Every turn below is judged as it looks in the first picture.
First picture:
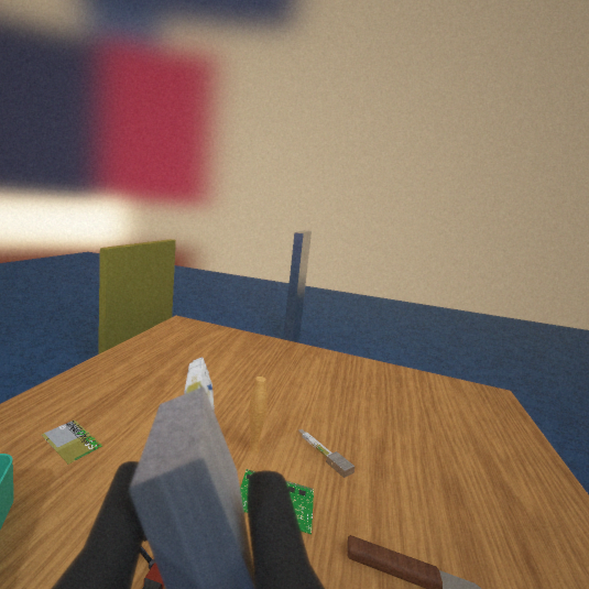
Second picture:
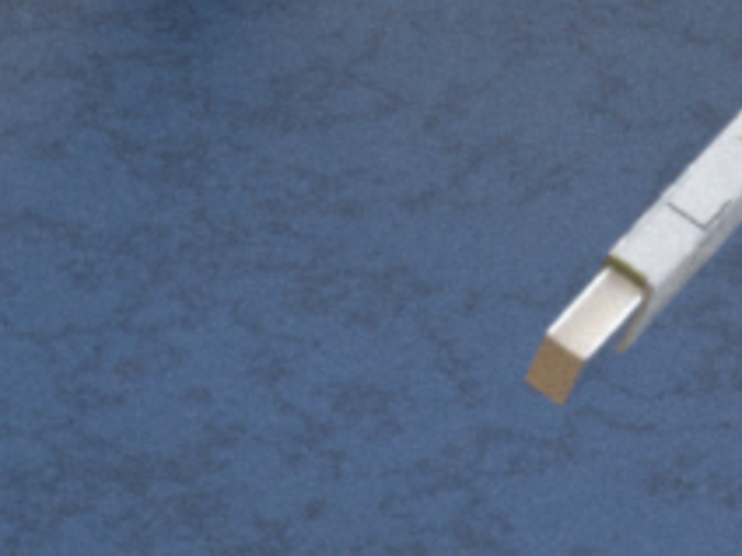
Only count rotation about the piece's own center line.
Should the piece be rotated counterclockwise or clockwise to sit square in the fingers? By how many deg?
Clockwise, 25 degrees
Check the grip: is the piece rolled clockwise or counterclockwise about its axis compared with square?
Counterclockwise
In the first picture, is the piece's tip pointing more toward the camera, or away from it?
Away
